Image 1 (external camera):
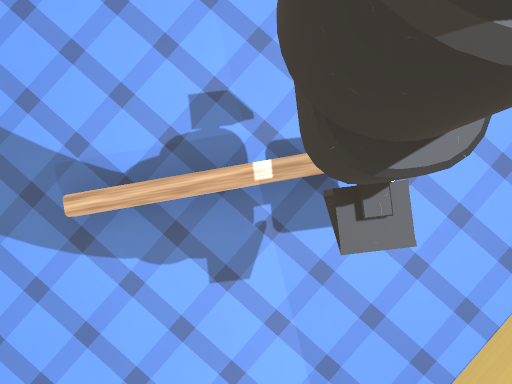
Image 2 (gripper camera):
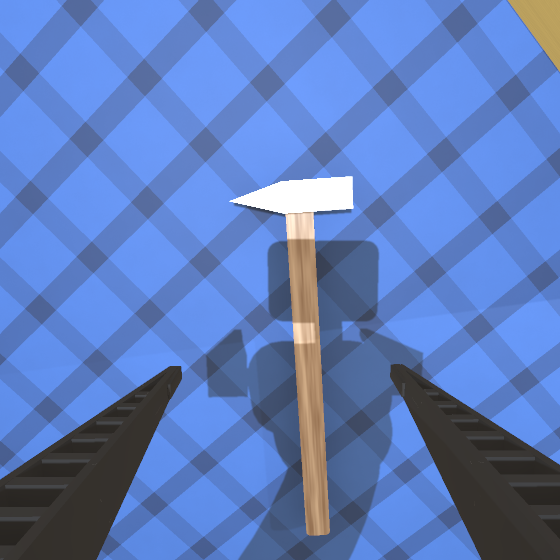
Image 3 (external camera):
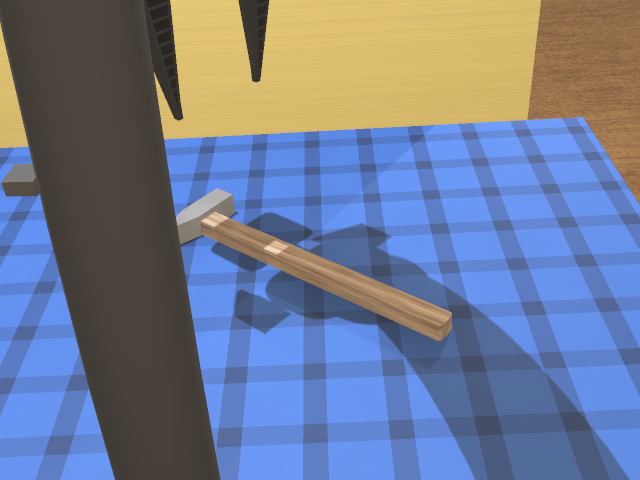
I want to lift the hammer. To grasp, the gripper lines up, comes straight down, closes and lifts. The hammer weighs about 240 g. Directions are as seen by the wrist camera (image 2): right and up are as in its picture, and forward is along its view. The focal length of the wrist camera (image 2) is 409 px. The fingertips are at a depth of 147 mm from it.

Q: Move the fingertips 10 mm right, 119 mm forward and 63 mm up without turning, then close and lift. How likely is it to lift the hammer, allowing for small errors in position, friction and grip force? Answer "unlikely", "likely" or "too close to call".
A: unlikely

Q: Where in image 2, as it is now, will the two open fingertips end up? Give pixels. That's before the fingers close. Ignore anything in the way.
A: (240, 233) and (355, 232)

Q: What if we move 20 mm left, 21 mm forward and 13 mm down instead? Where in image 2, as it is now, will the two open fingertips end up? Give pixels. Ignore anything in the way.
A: (144, 393) and (326, 392)

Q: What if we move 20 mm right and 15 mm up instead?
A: (237, 331) and (446, 329)

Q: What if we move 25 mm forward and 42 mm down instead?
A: (196, 459) and (374, 458)

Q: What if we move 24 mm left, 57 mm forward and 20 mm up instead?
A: (161, 307) and (312, 305)

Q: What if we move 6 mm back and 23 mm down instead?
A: (177, 441) and (394, 440)

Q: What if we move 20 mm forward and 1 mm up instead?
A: (193, 358) and (376, 356)

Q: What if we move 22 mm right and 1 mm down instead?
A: (244, 376) and (452, 374)
